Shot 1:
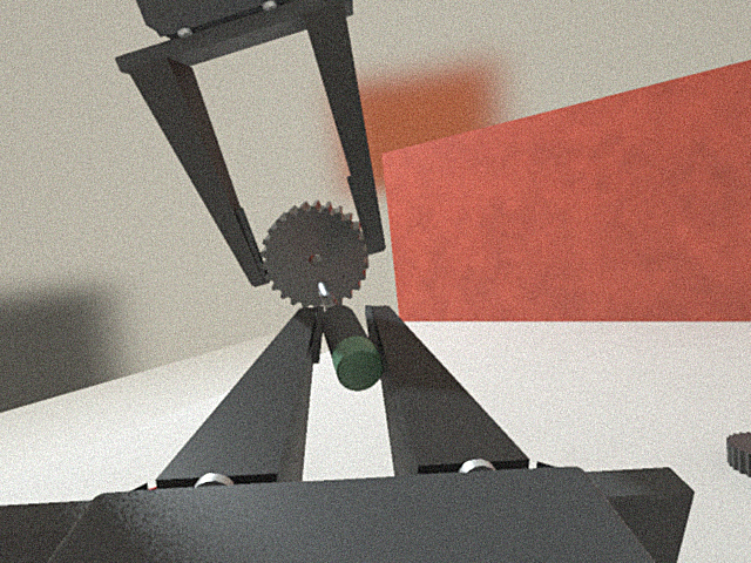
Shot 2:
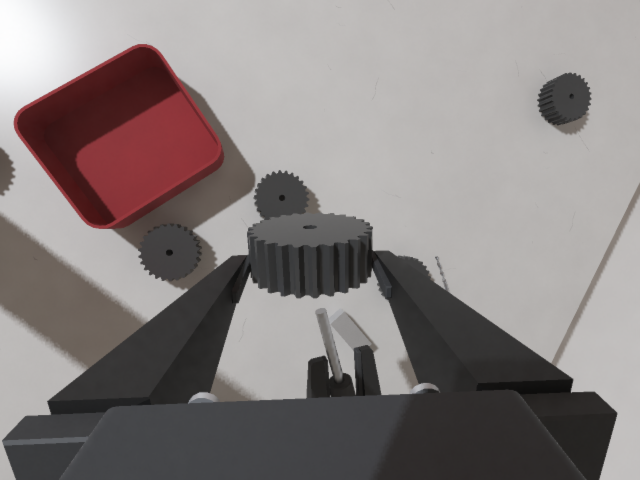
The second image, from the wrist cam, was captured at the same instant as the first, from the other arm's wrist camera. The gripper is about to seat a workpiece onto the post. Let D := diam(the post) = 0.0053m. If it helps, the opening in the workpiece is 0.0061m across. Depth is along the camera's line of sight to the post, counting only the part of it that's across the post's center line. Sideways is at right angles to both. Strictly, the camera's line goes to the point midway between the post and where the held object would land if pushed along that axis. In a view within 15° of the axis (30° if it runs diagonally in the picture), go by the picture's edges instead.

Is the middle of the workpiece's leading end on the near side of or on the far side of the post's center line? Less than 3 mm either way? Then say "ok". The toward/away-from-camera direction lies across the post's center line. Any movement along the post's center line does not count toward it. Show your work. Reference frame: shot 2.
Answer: Shot 2: leading end at x=311, y=271, post at x=320, y=310
Shot 1: leading end at x=315, y=260, post at x=323, y=286
Let g be the gap along the axis, d the offset away from shot 2's camera, and s the offset to the right in shot 2
s ≈ 0.6 mm
In shot 2 it looks 17.4 mm out along the axis: 0.87 g + 0.49 d = 17.4
In shot 1 it looks 13.1 mm out along the axis: 0.32 g - 0.93 d - 0.17 s = 13.1
Solving: g = 23.5 mm, d = -6.1 mm
=> Near side
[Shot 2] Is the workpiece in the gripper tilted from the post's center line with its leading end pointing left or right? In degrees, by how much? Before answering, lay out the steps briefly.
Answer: Leading end at x=311, y=271
10 mm back along its center line: x=310, y=249
If it were straight, that would be at x=305, y=250
The difference has a component of 5.0 px right
At about 2.35 px/mm, that's 5.0 / 2.35 = 2.1 mm
Its back end leans asin(2.1 / 10) = 12° that way, so its leading end points left
=> Left, 12°
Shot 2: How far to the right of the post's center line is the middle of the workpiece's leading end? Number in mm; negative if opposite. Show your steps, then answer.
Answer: Leading end at x=311, y=271, post at x=320, y=310
Gap along the axis ≈ 23.4 mm
Pushed straight on, it lands at x=323, y=317
Its miss has a component of 1.4 px right
Scale that way ≈ 2.16 px/mm
Offset = 1.4 / 2.16 = 0.6 mm
=> +0.6
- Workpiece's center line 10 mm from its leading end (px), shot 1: x=317, y=255
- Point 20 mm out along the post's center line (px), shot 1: x=317, y=274
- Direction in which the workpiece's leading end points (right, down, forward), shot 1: [0.04, 0.32, -0.95]
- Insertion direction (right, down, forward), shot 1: [0.24, 0.28, -0.93]
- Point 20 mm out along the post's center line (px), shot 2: x=310, y=273
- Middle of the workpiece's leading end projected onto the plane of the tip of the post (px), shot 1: x=321, y=273
